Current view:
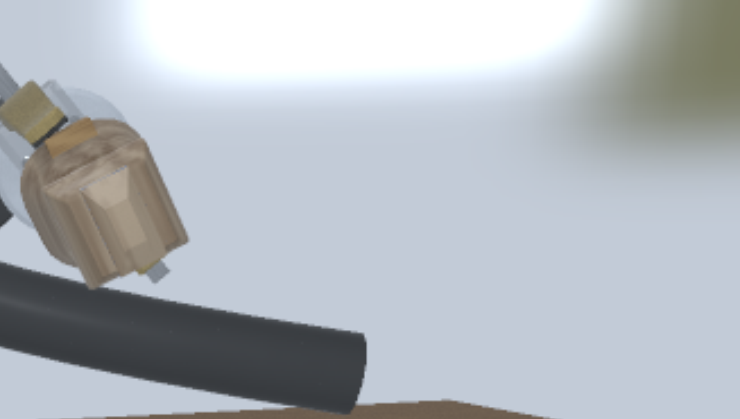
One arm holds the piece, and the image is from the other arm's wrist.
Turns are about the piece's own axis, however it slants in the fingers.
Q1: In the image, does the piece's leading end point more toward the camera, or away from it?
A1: Toward
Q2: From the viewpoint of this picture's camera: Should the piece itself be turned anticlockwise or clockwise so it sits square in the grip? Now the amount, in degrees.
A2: 14.1 deg anticlockwise
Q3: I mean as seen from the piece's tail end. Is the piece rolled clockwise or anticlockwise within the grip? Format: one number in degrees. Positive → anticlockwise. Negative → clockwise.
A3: 14.1
